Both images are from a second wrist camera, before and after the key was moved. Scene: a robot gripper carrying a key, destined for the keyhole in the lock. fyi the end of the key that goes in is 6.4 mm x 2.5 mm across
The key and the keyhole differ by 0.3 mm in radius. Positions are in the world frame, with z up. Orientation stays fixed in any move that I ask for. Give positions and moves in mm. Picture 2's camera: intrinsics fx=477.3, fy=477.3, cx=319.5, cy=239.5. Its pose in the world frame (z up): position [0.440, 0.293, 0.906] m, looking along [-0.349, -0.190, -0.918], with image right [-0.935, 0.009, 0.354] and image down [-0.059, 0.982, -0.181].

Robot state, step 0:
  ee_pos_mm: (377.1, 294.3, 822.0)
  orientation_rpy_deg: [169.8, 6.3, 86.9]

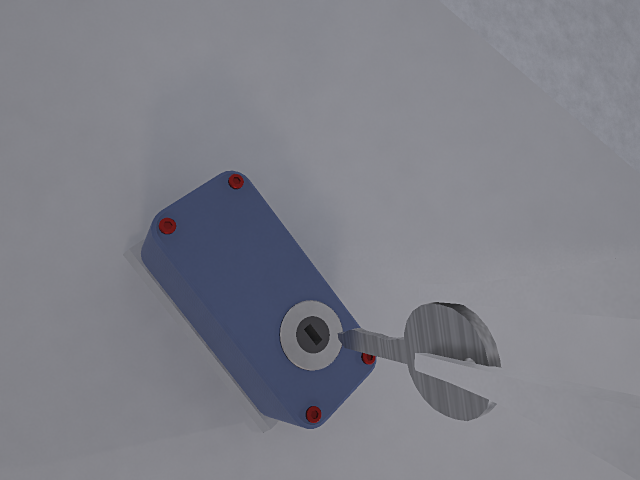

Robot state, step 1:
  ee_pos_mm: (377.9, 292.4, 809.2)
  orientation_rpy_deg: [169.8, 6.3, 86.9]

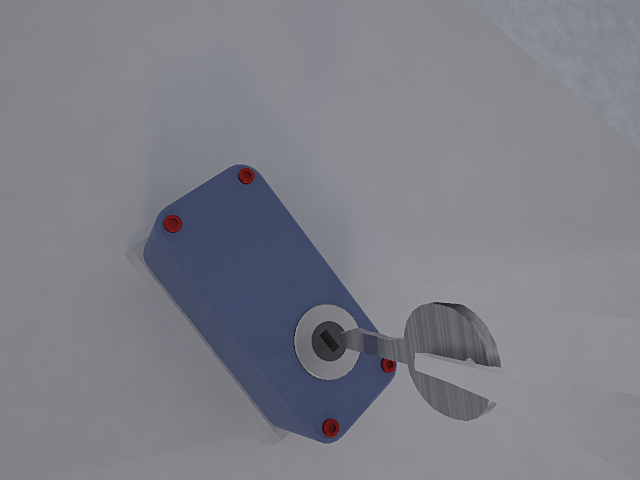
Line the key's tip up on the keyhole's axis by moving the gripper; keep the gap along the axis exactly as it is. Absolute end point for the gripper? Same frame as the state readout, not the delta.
(379.7, 293.9, 809.4)
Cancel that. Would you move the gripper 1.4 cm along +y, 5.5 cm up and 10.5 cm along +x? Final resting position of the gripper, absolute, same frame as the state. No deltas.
(482.9, 306.4, 864.2)
